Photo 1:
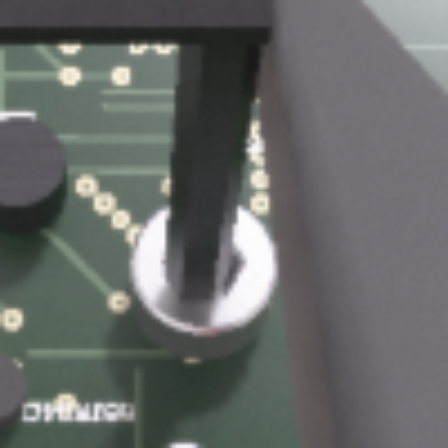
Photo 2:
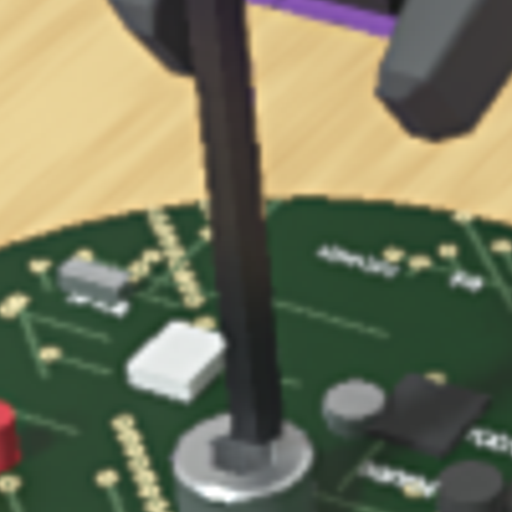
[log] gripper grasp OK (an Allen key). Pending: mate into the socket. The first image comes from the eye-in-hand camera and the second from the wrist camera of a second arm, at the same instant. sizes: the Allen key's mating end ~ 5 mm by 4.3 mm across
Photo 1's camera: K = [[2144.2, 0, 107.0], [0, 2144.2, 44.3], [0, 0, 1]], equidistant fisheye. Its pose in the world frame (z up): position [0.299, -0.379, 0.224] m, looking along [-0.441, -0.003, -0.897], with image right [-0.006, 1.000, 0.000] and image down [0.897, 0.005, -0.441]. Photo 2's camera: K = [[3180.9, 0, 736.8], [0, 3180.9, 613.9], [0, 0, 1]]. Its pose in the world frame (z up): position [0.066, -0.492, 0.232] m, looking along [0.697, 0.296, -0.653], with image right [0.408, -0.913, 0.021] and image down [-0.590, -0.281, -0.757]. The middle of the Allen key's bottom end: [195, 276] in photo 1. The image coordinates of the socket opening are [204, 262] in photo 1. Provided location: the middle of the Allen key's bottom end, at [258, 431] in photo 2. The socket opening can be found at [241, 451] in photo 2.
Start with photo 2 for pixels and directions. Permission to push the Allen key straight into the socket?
No. Shift the Allen key 0.15 cm to the left and 0.09 cm toward the viewer. Then slide it straight in.
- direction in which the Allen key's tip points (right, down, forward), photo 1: [0.00, 0.44, 0.90]
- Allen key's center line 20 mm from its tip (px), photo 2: [239, 230]
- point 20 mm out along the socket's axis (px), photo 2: [221, 252]
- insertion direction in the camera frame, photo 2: [-0.02, 0.76, 0.65]
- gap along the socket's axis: 0.13 cm
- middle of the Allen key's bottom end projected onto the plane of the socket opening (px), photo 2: [259, 443]
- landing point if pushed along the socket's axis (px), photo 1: [194, 281]
